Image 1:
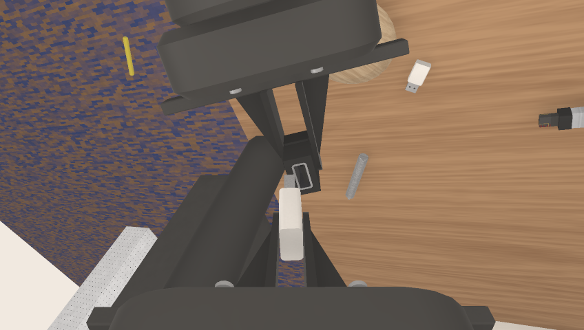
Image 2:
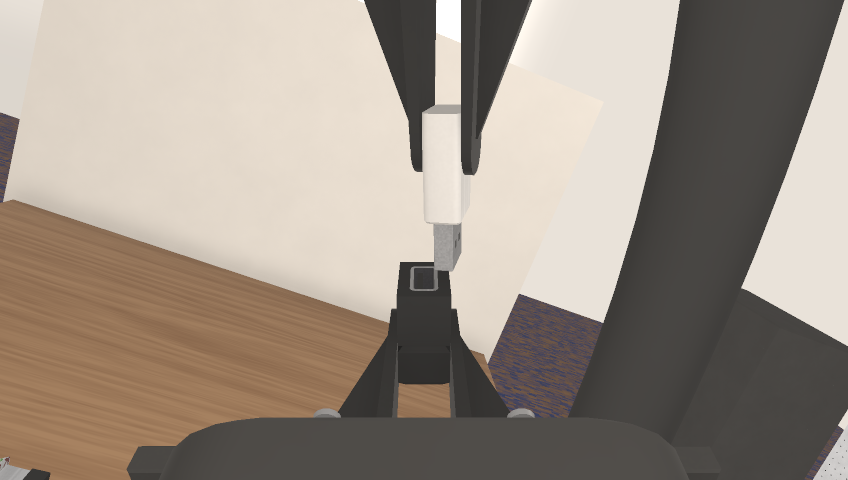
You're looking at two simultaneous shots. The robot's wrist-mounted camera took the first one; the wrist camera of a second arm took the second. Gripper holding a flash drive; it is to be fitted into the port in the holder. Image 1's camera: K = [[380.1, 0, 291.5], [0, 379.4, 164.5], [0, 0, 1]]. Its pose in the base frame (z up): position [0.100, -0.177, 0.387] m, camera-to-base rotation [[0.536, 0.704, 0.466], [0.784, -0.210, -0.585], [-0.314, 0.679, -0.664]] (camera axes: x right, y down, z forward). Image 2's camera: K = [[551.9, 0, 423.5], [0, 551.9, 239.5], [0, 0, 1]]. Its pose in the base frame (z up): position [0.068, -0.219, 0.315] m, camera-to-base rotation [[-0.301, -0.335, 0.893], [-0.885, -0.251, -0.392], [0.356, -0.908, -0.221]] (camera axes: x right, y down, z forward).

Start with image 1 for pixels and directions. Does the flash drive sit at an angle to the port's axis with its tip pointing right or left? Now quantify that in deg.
Left, 1°
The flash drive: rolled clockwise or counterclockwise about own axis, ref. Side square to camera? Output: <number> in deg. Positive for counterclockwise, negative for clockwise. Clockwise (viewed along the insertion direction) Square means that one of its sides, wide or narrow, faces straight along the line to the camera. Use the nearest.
+1
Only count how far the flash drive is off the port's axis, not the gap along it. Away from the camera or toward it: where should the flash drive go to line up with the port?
Toward it
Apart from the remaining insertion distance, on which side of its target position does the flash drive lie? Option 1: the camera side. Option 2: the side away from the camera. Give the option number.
2
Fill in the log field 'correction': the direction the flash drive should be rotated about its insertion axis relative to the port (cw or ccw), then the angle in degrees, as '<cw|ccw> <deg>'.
ccw 13
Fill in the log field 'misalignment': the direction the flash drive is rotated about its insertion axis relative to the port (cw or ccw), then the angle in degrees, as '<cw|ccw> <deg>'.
cw 13
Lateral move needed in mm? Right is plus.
5.7 mm
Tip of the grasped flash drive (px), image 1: x=289, y=185
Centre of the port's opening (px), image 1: x=302, y=176
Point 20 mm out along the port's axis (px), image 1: x=303, y=205
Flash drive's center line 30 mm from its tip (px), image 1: x=291, y=232
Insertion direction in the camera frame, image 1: [0.00, -0.55, 0.83]
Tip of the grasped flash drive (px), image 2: x=448, y=261
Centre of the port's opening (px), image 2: x=424, y=278
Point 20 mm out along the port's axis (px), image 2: x=424, y=199
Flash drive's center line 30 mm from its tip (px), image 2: x=447, y=137
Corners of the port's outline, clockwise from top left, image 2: x=414, y=267, x=433, y=267, x=434, y=289, x=413, y=289
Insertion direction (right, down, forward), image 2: [0.00, 0.94, 0.35]
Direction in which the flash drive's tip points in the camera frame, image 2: [0.02, 0.94, 0.35]
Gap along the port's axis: 4.3 mm
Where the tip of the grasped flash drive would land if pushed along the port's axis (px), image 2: x=448, y=277
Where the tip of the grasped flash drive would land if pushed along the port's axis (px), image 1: x=289, y=179
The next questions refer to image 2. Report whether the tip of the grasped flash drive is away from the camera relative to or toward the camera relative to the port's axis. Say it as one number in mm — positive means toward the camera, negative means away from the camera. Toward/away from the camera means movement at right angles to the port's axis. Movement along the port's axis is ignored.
-0.4
